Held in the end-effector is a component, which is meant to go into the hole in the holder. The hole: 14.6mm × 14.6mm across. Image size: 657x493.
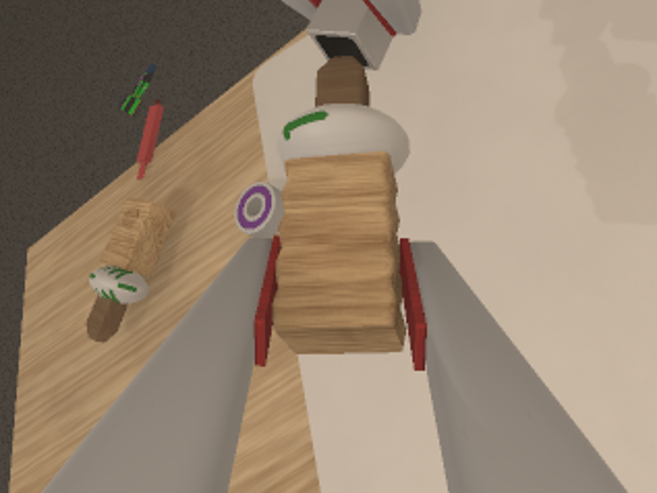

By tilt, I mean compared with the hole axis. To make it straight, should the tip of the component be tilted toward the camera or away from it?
The tip should be tilted 16° toward the camera.
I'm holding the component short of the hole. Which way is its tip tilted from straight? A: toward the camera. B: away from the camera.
B
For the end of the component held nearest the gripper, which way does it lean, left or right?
right
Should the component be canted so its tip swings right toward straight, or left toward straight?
Right
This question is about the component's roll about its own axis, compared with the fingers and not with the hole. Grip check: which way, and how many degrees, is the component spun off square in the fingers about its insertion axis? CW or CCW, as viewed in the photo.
CCW 11°
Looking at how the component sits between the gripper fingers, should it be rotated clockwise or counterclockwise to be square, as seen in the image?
Clockwise
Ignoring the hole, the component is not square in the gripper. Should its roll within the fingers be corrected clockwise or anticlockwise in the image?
Clockwise
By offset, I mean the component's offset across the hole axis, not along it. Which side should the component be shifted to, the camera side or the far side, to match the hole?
The camera side, 2.6 mm.
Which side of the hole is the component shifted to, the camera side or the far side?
The far side, 2.6 mm.
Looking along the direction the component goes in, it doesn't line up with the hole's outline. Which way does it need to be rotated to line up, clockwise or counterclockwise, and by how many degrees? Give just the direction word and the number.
counterclockwise 13
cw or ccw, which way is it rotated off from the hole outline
cw
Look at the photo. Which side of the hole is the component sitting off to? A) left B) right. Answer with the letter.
B
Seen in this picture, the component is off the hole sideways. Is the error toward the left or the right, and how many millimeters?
Toward the right, 2.4 mm
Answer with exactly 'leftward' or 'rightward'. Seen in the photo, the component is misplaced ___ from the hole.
rightward
